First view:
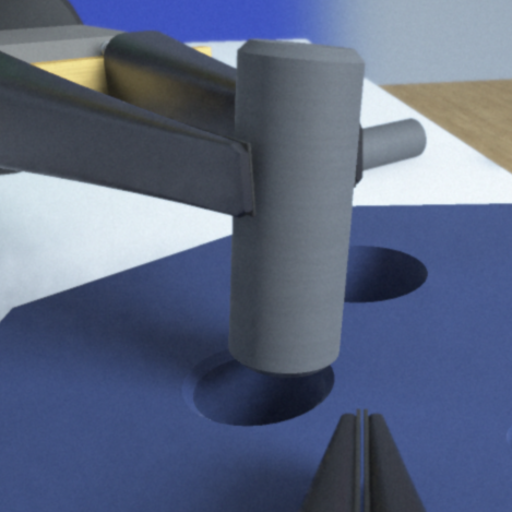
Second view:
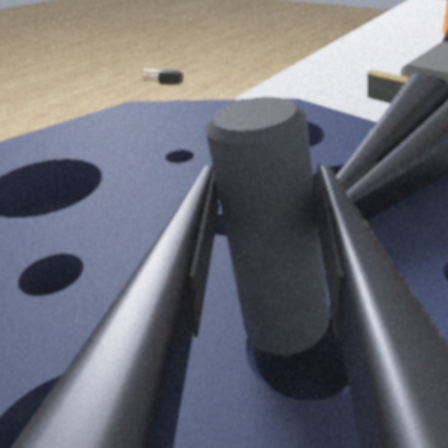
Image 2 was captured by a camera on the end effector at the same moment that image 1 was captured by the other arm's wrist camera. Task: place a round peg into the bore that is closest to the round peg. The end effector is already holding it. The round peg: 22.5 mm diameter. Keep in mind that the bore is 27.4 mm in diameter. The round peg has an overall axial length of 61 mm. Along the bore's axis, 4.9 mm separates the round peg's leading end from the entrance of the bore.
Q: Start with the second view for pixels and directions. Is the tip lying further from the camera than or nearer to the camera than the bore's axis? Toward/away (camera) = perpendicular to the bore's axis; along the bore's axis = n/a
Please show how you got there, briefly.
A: The second view: tip at [287, 323], bore at [305, 345]
The first view: tip at [283, 356], bore at [259, 380]
Let g be the gap along the axis, d the offset away from the second view's camera, and s the offset to the right in the second view
s ≈ -5.0 mm
In the second view it looks 4.8 mm out along the axis: 0.66 g + 0.75 d + 0.02 s = 4.8
In the first view it looks 4.4 mm out along the axis: 0.84 g - 0.47 d - 0.26 s = 4.4
Solving: g = 4.9 mm, d = 2.2 mm
Answer: further
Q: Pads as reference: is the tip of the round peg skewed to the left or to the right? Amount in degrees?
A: 8° right
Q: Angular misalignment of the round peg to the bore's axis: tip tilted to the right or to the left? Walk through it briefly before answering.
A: Tip at [287, 323]
50 mm back along its center line: [261, 155]
If it were straight, that would be at [290, 153]
The difference has a component of 29.5 px to the left
At about 4.38 px/mm, that's 29.5 / 4.38 = 6.7 mm
Its back end leans asin(6.7 / 50) = 8° that way, so its tip points to the right
Answer: right
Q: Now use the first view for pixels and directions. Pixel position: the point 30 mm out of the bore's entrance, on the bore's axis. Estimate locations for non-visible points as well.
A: [247, 246]
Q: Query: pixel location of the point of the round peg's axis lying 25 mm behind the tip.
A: [290, 240]
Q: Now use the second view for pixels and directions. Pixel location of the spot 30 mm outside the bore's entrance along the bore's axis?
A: [309, 251]
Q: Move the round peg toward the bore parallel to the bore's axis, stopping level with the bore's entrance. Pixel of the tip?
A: [286, 337]
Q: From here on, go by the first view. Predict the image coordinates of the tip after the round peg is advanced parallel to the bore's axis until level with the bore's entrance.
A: [285, 376]
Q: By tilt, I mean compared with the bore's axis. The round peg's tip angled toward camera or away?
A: toward
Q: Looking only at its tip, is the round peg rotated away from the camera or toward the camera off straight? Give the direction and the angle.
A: Toward the camera, 4°
